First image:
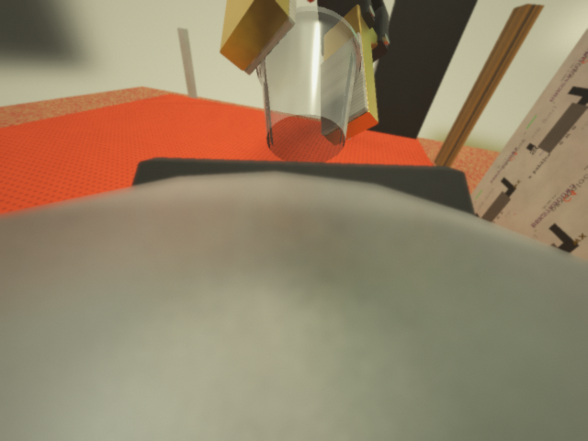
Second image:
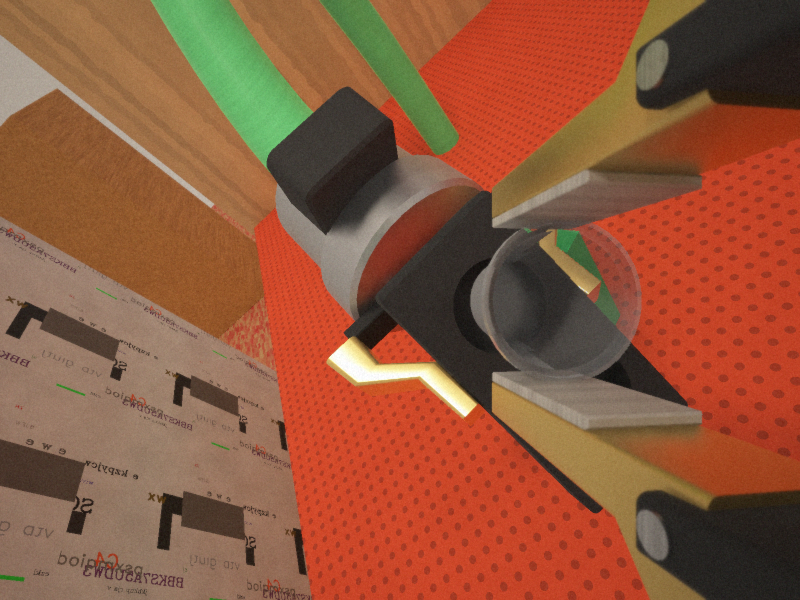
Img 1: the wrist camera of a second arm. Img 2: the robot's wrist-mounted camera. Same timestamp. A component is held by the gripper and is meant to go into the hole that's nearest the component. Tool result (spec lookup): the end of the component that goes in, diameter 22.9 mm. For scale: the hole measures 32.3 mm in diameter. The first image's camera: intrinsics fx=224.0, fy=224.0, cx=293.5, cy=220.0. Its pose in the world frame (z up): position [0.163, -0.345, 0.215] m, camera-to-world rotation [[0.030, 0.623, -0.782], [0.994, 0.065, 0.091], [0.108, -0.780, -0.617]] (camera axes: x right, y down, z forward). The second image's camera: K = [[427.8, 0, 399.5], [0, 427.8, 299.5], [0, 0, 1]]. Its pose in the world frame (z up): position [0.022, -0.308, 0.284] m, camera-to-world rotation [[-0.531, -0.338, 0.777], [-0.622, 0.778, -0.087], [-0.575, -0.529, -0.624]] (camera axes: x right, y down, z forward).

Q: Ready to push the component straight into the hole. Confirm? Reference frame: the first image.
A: Not yet. Shift the component 5 mm farther from the camera. Then push it straight in.
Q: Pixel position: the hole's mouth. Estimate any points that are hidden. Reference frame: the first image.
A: (293, 220)
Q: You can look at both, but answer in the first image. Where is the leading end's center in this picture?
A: (305, 143)
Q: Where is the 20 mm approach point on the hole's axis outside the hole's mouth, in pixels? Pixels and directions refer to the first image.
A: (295, 160)
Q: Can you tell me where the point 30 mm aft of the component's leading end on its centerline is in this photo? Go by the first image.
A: (307, 68)
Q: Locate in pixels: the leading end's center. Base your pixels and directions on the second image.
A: (510, 300)
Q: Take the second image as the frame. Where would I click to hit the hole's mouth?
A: (500, 305)
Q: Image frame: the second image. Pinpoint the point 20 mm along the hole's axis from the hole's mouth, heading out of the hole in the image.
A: (526, 306)
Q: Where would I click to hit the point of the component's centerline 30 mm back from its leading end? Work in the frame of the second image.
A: (564, 299)
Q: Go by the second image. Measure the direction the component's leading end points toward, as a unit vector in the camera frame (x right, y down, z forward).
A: [-0.12, 0.01, 0.99]
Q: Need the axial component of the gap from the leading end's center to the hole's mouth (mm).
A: 22 mm
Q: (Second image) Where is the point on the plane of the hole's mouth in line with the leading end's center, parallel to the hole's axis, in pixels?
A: (483, 300)
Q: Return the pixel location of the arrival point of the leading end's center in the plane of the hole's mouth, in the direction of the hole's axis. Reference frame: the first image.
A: (304, 214)
